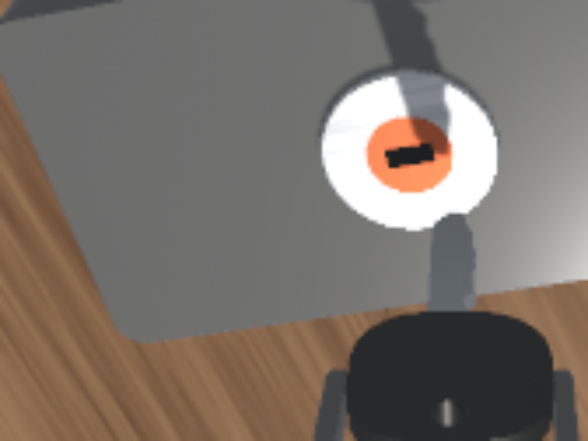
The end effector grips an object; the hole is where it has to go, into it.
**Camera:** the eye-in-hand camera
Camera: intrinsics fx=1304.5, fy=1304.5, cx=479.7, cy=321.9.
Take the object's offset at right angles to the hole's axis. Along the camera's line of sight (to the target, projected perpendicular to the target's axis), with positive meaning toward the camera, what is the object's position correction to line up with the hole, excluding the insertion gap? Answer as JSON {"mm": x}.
{"mm": 4.8}
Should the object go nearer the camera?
Yes
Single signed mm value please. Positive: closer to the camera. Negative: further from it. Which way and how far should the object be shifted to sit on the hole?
4.8
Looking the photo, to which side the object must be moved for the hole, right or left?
Left
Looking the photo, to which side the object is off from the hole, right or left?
Right
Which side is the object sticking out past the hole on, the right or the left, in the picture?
right
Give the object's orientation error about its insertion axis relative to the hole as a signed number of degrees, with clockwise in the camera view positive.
10.3°
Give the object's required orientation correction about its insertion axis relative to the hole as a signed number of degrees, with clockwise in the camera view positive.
-10.3°
